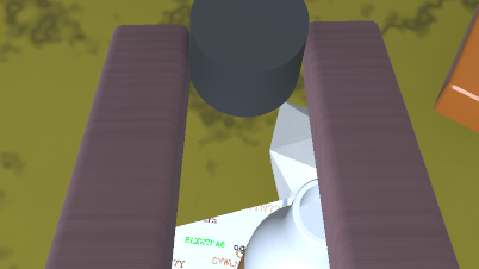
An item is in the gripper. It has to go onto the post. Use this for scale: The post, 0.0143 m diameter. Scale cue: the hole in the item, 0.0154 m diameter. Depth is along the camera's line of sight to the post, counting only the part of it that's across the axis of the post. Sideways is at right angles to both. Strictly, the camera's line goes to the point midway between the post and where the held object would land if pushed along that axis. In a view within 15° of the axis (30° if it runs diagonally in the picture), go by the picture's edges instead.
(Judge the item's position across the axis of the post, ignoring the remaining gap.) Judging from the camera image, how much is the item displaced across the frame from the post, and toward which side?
24.4 mm toward the left
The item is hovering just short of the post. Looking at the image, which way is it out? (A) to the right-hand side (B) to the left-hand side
B
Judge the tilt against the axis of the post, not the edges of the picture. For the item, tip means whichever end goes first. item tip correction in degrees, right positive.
-4
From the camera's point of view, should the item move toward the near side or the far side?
Toward the near side.
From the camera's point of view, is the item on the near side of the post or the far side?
The far side.
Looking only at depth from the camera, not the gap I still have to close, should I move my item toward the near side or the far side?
Toward the near side.
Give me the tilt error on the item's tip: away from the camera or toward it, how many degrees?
Away from the camera, 3°
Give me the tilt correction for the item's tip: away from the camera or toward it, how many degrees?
Toward the camera, 3°
